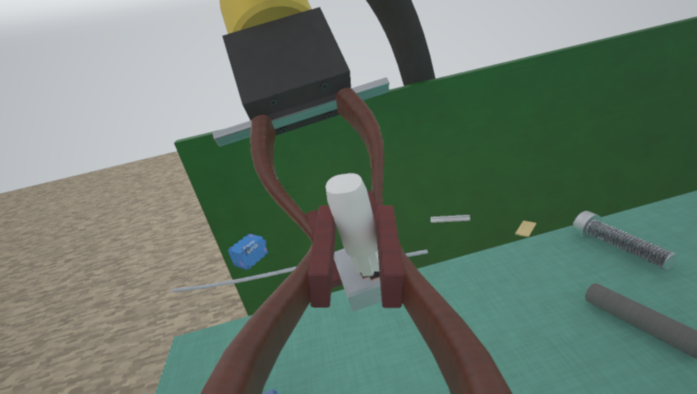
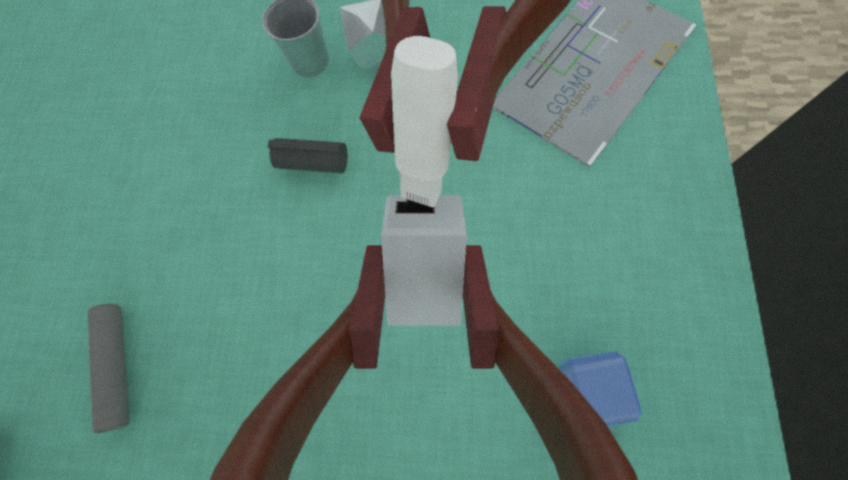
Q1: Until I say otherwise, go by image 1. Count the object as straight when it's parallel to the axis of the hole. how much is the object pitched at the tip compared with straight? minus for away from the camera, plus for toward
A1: +21°
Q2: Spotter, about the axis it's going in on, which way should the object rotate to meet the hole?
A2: Counterclockwise
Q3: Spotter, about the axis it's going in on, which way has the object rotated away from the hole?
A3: Clockwise
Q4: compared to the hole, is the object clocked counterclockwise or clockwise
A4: clockwise
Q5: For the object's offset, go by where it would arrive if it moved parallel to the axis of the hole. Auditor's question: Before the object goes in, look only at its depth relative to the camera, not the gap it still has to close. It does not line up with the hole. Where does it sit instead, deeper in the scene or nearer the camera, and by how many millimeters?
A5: Nearer the camera, 0.9 mm
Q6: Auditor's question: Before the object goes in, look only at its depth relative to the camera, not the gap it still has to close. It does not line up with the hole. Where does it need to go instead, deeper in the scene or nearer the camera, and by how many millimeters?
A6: Deeper in the scene, 0.9 mm
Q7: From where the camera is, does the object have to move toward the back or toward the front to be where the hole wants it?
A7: back
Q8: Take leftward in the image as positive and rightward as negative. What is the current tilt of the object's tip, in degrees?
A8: -8°
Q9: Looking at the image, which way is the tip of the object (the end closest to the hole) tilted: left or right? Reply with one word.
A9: right
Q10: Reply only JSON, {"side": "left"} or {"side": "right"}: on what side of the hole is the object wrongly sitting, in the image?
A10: {"side": "left"}
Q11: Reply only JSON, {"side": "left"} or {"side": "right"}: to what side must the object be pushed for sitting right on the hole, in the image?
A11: {"side": "right"}
